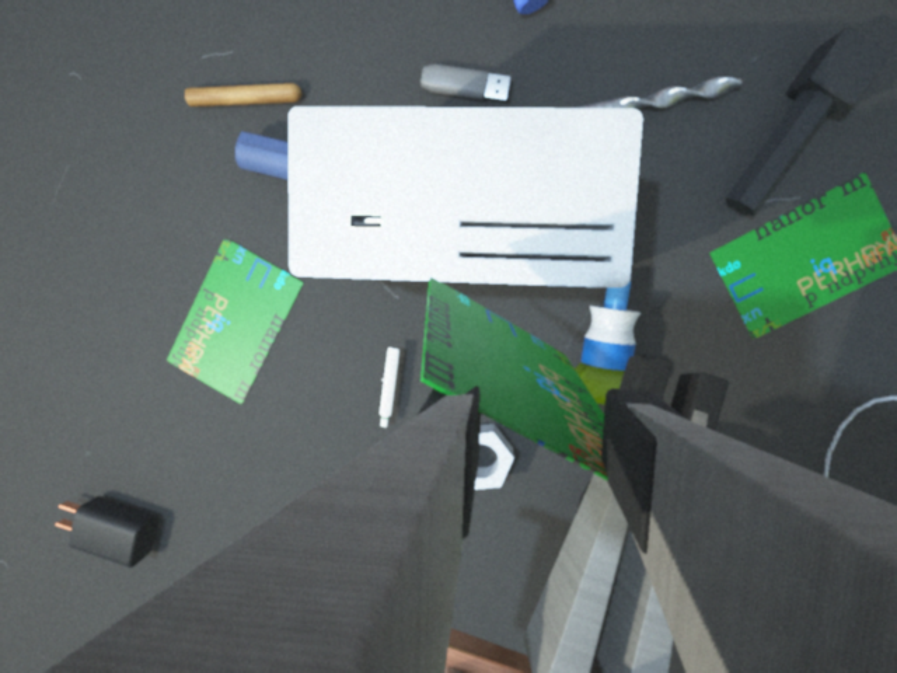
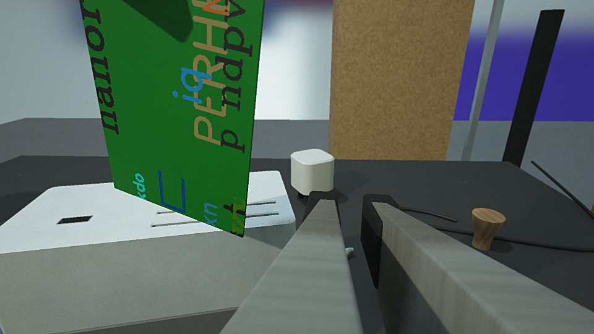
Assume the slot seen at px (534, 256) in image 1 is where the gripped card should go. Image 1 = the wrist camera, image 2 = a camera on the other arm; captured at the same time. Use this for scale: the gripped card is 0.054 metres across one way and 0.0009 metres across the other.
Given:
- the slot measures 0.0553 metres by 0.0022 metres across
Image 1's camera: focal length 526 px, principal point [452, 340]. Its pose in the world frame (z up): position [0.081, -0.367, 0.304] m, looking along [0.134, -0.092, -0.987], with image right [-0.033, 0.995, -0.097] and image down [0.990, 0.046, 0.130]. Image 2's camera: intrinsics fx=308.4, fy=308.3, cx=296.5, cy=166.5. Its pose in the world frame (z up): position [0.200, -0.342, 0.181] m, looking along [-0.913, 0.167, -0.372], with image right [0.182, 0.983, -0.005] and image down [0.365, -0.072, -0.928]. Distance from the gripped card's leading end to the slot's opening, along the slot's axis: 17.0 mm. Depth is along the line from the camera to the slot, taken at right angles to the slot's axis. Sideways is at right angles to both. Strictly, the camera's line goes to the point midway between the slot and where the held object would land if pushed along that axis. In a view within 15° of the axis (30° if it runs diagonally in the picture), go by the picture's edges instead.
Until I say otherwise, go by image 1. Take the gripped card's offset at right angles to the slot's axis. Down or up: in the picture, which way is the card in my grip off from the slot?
down
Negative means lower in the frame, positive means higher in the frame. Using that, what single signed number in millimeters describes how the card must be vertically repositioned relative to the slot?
+21 mm
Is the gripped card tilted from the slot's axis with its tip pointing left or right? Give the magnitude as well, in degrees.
7° left
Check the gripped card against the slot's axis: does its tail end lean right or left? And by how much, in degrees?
7° right
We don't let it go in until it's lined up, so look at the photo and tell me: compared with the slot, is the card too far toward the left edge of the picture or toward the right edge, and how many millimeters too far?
Toward the left edge, 12 mm
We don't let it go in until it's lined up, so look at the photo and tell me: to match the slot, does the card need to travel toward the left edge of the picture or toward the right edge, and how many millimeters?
Toward the right edge, 12 mm
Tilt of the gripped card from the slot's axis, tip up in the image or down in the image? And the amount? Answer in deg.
11° up
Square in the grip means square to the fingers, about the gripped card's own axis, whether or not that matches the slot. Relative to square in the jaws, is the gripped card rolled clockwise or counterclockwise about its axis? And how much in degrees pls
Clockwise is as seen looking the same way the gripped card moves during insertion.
30° clockwise
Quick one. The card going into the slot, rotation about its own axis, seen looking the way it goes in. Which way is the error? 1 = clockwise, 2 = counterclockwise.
1
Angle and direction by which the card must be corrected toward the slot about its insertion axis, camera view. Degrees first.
29° counterclockwise
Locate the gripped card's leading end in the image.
[498, 317]
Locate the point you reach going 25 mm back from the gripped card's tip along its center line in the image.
[508, 340]
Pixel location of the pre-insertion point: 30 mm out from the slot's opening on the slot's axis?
[540, 254]
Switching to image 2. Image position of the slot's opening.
[217, 218]
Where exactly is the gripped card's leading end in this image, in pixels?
[176, 211]
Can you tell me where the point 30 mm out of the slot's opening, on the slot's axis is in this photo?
[210, 155]
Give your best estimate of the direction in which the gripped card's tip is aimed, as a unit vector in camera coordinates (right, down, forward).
[-0.15, 0.84, 0.52]
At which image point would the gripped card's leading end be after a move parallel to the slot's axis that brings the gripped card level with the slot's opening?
[182, 250]
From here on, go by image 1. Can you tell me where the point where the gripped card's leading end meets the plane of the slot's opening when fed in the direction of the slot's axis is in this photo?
[499, 313]
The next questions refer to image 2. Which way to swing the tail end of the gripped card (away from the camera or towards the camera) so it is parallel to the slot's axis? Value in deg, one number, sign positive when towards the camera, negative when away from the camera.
-12
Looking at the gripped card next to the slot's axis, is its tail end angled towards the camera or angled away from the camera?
towards
